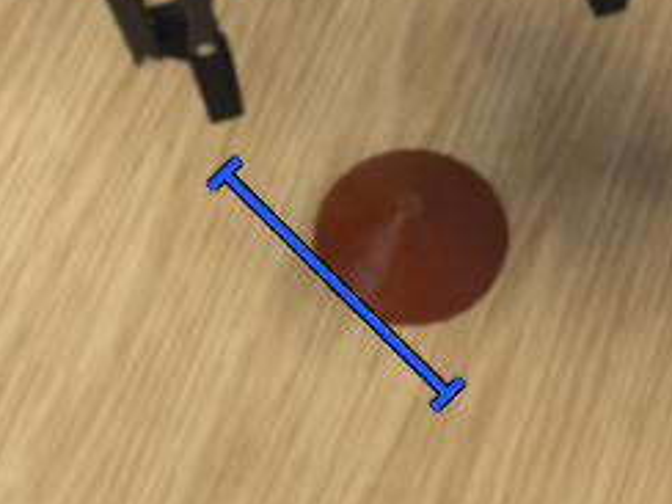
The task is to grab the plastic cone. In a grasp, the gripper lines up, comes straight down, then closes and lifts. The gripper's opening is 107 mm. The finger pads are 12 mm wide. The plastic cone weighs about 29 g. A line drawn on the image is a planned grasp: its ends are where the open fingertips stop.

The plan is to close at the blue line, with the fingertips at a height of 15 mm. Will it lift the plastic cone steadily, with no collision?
No
